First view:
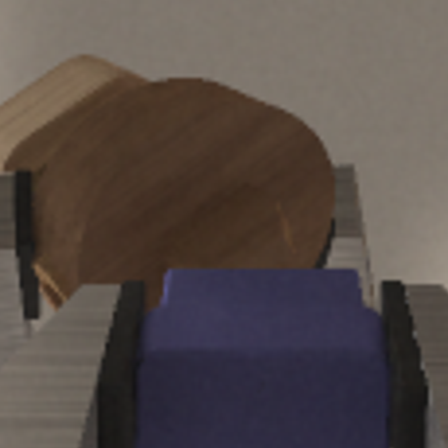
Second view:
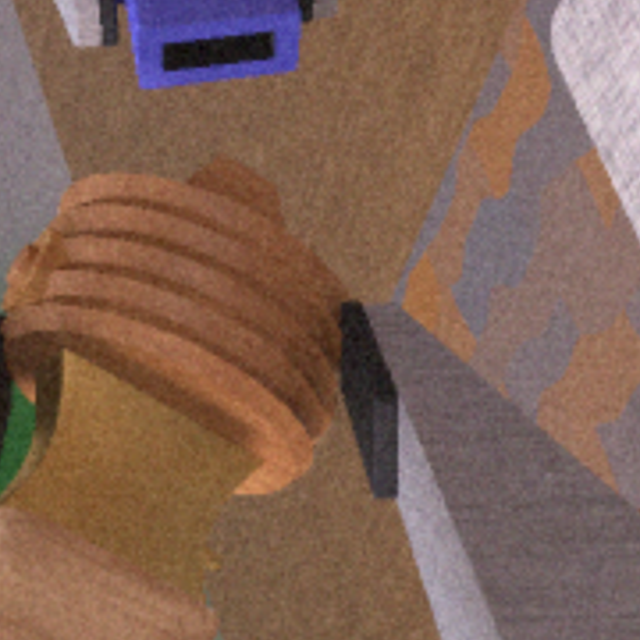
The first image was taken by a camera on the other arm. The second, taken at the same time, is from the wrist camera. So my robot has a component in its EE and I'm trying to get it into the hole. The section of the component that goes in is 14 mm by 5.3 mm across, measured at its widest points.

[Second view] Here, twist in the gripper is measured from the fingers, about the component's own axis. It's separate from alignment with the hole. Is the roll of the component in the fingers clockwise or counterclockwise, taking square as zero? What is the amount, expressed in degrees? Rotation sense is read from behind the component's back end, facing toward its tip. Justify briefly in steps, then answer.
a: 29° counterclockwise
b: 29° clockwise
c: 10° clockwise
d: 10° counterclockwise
Across its tip, its midline runs from (218, 158) to (270, 190)
Square in the fingers, that would run from (214, 166) to (275, 183)
So it's rolled about 29° clockwise
So: b
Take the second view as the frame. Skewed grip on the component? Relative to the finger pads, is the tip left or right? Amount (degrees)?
21° right
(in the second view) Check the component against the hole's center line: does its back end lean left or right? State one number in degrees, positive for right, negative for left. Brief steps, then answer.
Tip at (244, 174)
50 mm back along its center line: (92, 560)
If it were straight, that would be at (328, 581)
The difference has a component of 227.5 px left
At about 10.01 px/mm, that's 227.5 / 10.01 = 22.7 mm
Its back end leans asin(22.7 / 50) = 27° that way, so its tip points right
So: -27
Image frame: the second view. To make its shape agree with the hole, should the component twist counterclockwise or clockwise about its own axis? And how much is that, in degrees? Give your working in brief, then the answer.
Across its tip, its midline runs from (218, 158) to (270, 190)
Matched to the hole, that would run from (214, 166) to (275, 183)
So it's rolled about 29° clockwise
So: 29° counterclockwise
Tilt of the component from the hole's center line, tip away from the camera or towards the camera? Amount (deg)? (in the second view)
5° away
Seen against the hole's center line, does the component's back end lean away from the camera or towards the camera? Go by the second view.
towards
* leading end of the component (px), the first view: (263, 262)
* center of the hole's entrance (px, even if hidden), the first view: (262, 320)
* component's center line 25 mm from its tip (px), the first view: (174, 209)
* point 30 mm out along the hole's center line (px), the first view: (263, 234)
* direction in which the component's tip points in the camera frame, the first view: [0.49, 0.24, -0.84]
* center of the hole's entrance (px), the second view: (219, 51)
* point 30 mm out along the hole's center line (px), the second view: (261, 254)
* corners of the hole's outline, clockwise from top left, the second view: (161, 44), (276, 30), (274, 58), (162, 72)
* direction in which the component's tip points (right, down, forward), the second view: [0.32, -0.79, 0.53]
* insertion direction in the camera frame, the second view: [-0.16, -0.82, 0.54]
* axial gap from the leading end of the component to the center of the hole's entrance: 18.8 mm
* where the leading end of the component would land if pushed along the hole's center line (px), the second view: (219, 51)
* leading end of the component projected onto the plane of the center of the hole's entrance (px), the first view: (263, 319)
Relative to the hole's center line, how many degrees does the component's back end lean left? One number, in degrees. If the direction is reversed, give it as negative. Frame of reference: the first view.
+27
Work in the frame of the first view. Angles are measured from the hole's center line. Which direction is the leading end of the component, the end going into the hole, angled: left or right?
right
